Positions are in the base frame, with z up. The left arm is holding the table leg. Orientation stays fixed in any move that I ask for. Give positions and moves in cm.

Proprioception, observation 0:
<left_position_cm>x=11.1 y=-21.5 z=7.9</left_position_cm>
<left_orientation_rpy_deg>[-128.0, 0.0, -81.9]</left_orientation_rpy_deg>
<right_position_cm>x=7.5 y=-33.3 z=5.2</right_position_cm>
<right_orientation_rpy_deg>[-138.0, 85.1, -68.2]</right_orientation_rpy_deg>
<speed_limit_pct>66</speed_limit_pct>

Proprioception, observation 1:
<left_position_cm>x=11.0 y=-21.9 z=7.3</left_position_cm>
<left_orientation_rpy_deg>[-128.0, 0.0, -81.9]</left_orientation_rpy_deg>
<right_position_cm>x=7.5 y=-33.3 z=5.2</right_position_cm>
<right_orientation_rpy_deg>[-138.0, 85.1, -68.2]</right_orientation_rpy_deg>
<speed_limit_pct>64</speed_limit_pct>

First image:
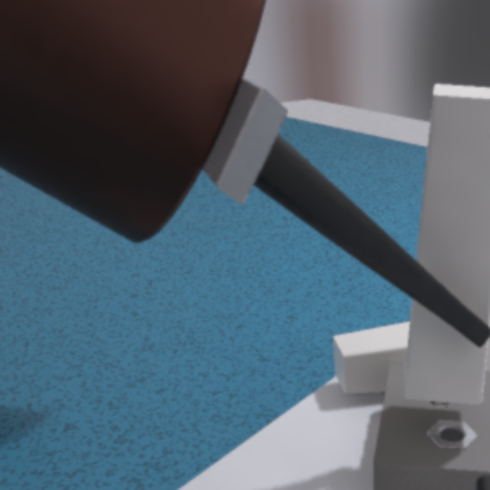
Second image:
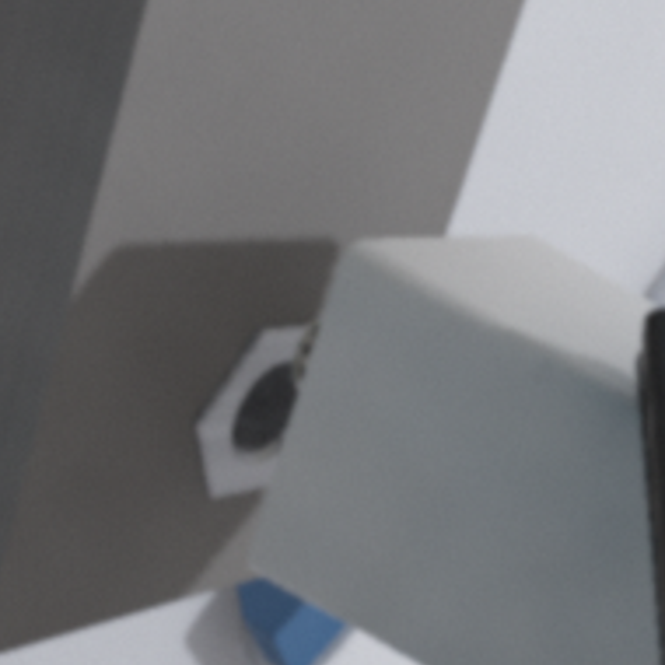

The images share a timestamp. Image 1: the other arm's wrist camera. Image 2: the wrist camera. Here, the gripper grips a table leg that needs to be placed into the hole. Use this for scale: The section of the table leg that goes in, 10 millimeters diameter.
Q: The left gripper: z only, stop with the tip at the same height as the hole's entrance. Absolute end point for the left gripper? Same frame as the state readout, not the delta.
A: x=11.0 y=-21.9 z=6.5
